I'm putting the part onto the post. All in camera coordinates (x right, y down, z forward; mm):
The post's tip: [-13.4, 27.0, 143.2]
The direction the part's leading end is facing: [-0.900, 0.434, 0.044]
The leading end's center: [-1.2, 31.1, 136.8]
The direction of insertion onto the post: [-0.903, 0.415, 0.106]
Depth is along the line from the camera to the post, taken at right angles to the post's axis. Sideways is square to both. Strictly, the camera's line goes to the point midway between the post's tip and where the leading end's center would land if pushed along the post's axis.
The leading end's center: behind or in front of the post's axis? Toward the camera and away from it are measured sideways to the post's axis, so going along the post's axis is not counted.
In front

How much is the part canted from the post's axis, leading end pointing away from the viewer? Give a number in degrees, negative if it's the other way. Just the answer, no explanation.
-3.3

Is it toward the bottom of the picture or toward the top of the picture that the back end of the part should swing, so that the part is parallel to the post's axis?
Down

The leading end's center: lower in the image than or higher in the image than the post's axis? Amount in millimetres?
9.6 mm lower
